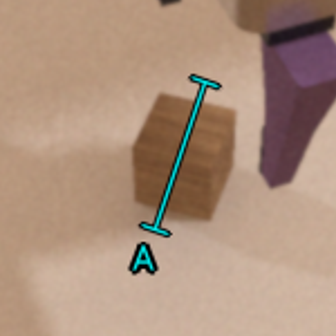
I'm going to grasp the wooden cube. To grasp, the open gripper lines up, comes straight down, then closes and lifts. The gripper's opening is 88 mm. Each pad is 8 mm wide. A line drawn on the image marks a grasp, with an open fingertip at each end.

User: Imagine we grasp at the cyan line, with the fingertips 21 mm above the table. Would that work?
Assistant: Yes.
